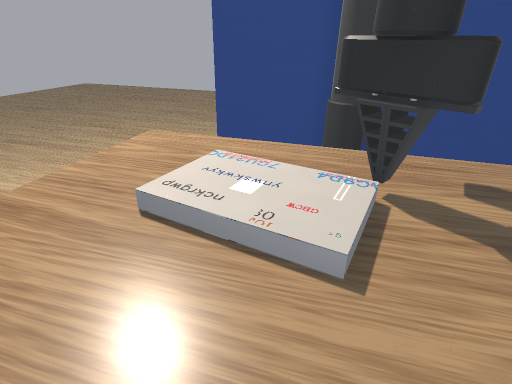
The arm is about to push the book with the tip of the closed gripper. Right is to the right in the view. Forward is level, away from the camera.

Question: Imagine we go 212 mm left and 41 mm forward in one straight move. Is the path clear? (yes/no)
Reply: no
